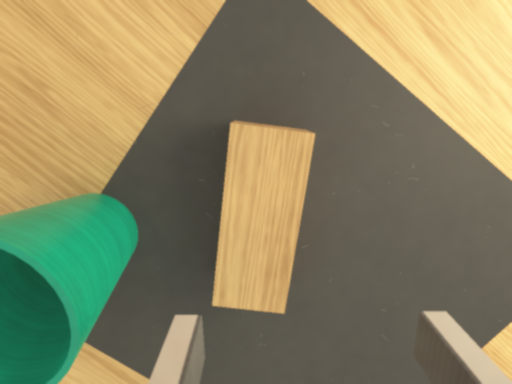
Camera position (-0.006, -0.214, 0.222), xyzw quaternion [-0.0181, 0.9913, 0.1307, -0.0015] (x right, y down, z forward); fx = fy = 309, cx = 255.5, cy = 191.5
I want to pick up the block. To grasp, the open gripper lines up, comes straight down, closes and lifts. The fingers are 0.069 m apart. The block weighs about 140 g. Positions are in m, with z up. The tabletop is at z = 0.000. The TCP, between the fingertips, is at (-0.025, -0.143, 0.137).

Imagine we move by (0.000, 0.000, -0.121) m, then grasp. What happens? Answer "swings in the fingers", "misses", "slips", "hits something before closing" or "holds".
hits something before closing
